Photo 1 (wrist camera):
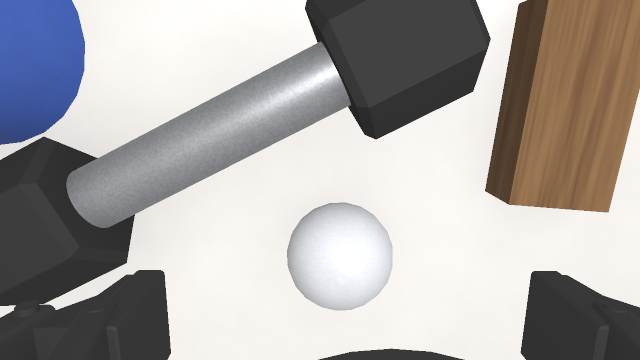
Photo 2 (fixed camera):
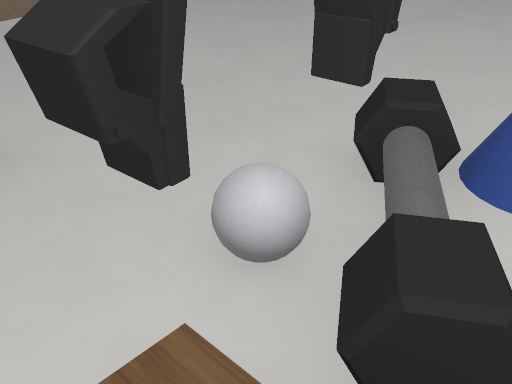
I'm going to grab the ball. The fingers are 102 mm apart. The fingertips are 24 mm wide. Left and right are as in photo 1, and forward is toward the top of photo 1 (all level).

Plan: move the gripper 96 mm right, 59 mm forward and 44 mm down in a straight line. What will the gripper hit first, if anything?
The dumbbell
